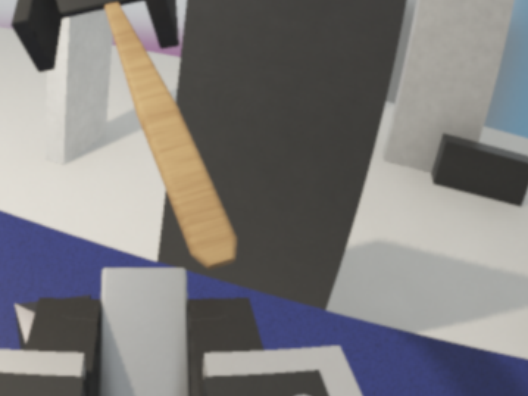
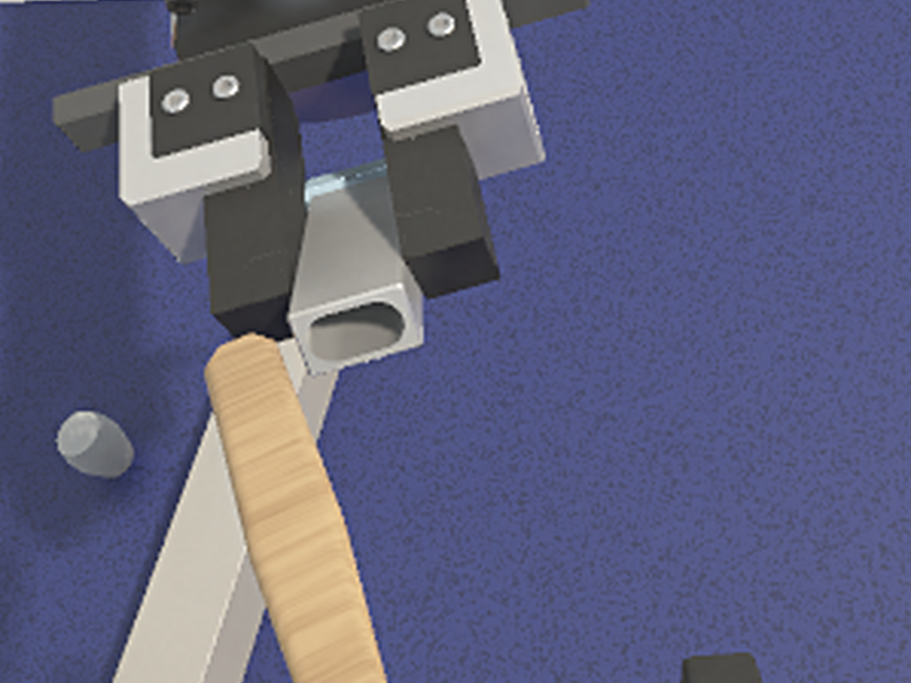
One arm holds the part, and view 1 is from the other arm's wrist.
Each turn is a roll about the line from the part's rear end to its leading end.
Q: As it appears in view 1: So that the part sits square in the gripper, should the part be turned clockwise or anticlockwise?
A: Anticlockwise
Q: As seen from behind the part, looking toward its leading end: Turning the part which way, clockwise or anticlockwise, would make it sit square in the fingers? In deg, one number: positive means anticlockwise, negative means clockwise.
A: -13.3
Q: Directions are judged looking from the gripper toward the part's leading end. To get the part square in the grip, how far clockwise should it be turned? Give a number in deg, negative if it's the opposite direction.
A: 13.3
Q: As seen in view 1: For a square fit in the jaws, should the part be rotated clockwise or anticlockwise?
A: Anticlockwise
